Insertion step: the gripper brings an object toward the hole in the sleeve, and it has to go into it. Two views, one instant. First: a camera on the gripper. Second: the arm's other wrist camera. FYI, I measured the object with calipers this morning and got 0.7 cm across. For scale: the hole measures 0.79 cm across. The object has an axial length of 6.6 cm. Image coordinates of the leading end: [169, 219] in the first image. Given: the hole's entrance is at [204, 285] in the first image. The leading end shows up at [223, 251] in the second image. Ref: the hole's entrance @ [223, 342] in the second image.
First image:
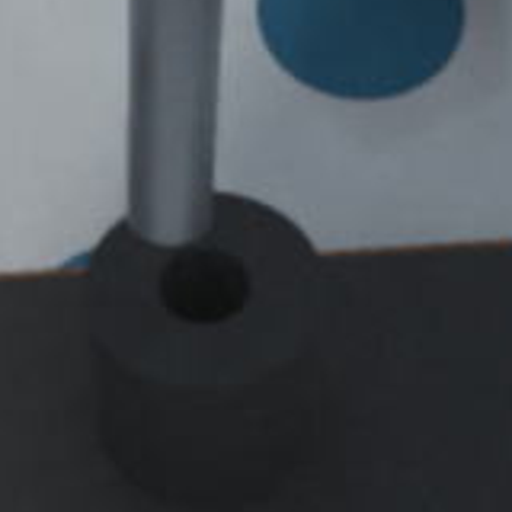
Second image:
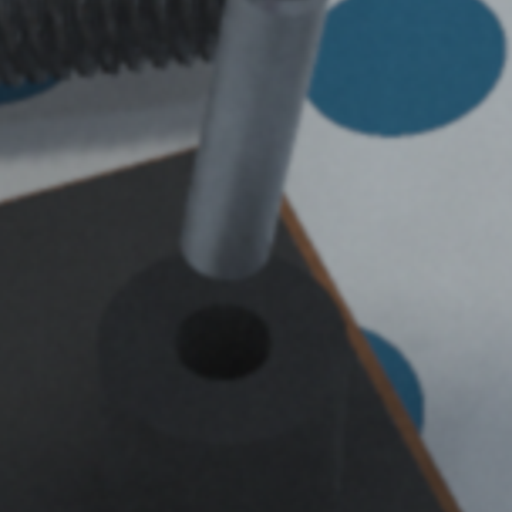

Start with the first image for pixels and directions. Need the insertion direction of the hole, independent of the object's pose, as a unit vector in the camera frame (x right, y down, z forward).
[0.03, 0.65, 0.76]
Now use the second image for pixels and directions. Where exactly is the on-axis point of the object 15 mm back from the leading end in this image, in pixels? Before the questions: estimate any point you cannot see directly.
[252, 119]
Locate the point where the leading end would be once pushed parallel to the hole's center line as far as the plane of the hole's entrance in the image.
[223, 314]
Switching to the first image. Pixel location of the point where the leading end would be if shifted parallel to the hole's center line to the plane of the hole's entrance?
[171, 277]
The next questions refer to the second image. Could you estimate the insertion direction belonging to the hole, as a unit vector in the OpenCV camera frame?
[-0.02, 0.67, 0.74]
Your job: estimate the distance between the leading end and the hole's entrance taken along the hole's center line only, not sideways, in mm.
7.8
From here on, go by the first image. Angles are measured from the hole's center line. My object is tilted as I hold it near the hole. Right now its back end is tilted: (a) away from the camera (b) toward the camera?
a
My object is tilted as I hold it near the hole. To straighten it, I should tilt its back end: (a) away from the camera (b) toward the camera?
b
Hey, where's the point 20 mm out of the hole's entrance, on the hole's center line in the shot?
[199, 130]
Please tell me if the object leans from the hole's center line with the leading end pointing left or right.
Left
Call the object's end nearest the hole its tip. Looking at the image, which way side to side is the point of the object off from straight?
Left
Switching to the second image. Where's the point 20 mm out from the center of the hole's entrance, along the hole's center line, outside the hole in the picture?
[223, 170]
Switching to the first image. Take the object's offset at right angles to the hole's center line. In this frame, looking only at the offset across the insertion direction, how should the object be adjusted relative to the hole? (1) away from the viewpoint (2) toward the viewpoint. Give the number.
2
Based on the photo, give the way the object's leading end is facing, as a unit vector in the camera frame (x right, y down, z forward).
[-0.02, 0.74, 0.67]
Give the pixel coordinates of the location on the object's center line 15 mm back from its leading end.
[173, 79]
